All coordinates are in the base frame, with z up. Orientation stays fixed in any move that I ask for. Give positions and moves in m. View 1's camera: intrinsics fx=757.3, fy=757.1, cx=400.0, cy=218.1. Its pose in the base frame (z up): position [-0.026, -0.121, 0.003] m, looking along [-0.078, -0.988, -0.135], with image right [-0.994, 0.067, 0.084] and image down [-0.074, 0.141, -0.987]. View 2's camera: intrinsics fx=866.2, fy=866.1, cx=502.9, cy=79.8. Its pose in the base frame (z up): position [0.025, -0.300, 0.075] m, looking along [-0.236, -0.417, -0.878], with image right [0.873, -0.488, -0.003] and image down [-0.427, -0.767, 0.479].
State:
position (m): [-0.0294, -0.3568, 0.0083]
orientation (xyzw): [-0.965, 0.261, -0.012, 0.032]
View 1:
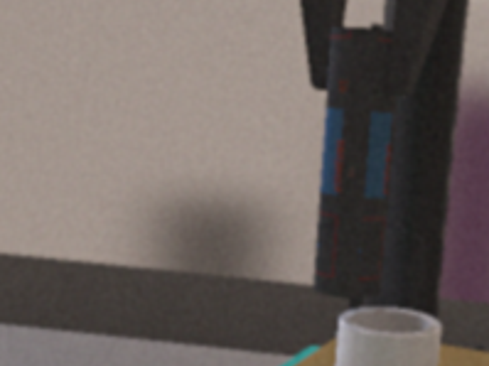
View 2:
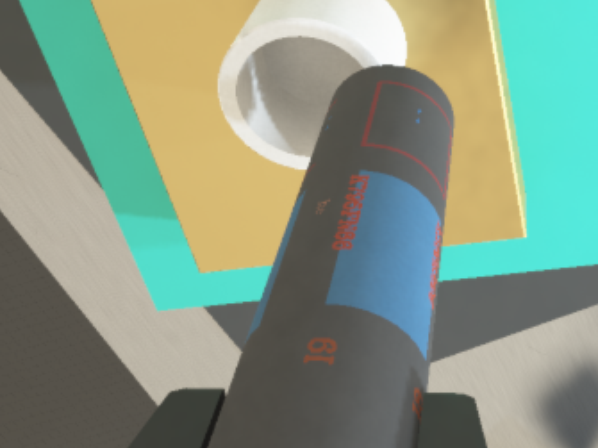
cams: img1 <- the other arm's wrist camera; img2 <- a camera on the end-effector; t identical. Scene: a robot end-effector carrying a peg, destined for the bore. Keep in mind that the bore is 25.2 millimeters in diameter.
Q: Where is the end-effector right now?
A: [-0.0294, -0.3568, 0.0083]
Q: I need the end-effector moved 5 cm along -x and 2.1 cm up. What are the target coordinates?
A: [-0.0794, -0.3568, 0.0293]
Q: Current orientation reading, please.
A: [-0.965, 0.261, -0.012, 0.032]
